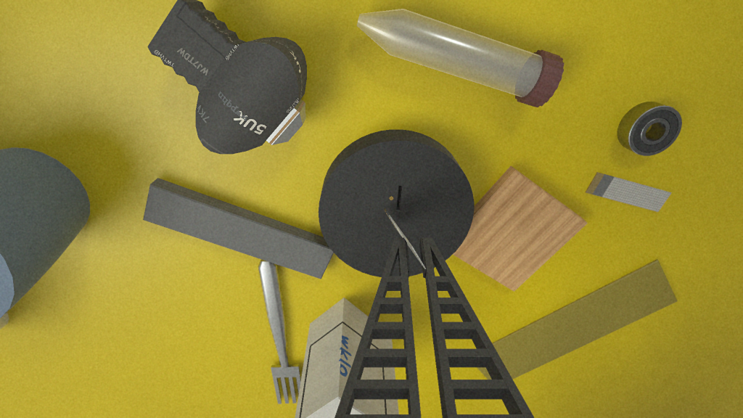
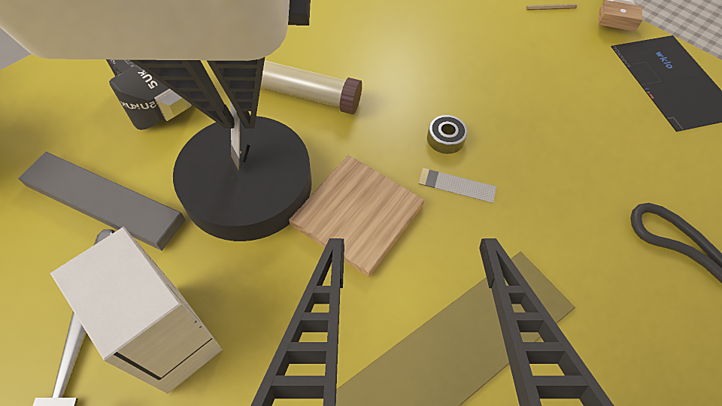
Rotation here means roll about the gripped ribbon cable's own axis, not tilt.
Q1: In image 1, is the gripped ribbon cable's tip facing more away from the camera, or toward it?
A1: away

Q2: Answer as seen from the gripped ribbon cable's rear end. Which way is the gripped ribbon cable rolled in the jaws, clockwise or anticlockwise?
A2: anticlockwise
